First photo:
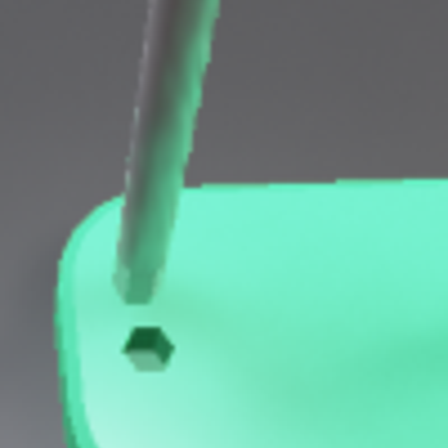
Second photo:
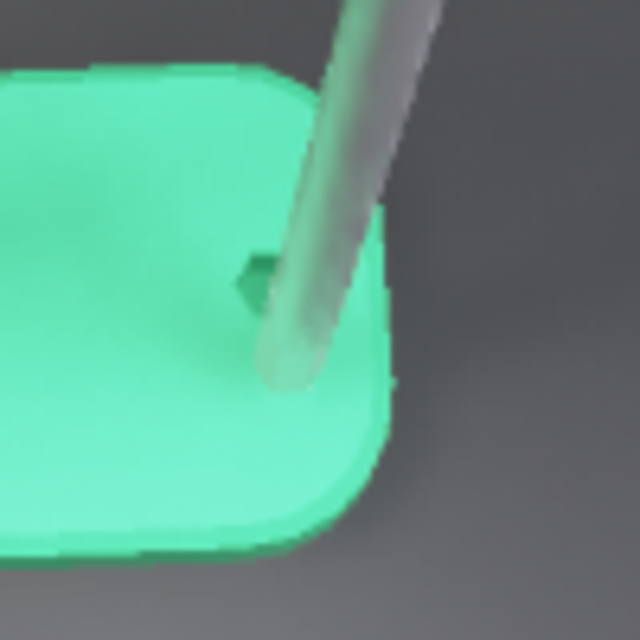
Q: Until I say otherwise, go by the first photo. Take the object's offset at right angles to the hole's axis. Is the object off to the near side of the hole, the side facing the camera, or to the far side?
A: far
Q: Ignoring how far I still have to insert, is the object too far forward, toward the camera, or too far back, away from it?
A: It's too far back.
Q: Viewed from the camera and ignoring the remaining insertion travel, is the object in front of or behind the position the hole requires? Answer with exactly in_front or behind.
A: behind
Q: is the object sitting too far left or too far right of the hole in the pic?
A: too far left
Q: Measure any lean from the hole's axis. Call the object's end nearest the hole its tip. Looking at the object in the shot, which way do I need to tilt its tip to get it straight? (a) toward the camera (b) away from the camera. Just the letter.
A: a
